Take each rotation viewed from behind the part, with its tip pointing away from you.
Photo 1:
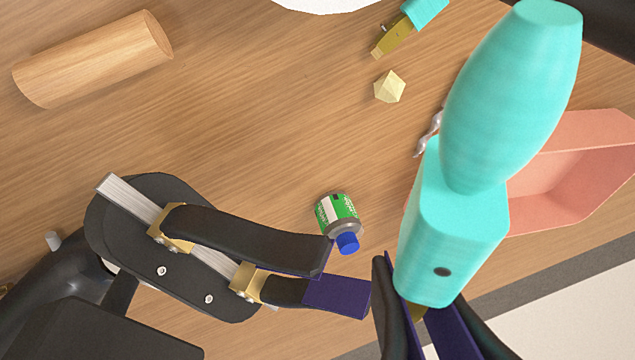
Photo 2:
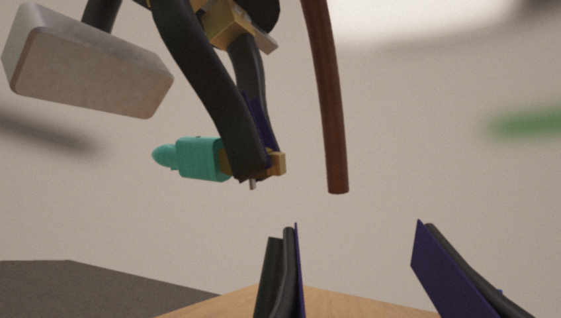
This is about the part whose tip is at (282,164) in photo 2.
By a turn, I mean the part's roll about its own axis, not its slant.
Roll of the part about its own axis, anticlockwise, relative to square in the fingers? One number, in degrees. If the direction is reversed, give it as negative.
-17
